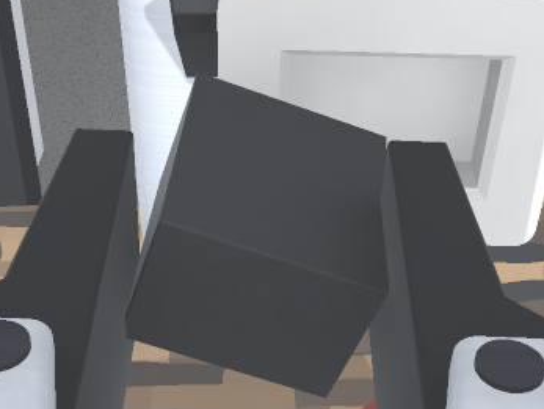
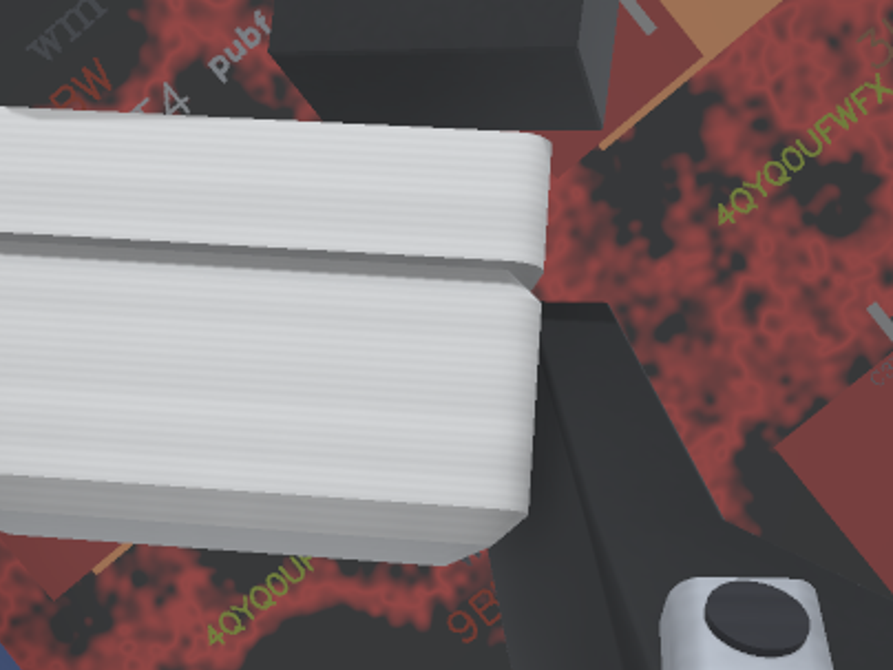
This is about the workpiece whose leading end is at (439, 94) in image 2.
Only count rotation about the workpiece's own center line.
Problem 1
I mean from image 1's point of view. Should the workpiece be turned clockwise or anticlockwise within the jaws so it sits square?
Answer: Anticlockwise
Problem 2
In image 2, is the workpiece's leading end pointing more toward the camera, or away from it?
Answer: Toward
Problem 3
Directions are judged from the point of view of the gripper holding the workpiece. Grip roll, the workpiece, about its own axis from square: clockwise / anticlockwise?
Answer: Clockwise
